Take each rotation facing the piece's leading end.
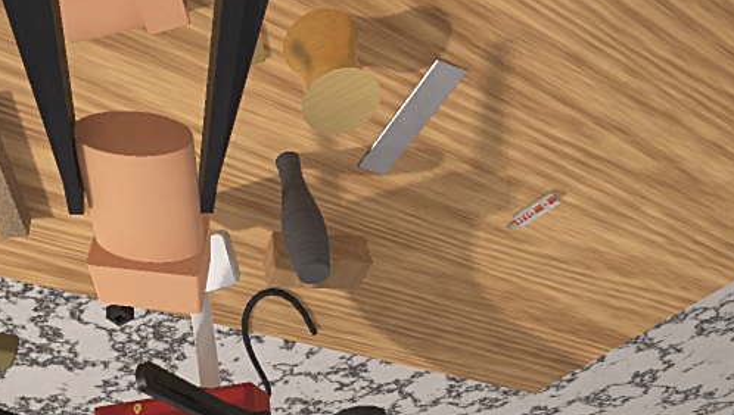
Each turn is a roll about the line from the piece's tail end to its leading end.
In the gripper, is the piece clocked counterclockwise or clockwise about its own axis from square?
counterclockwise
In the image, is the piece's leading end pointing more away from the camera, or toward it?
away
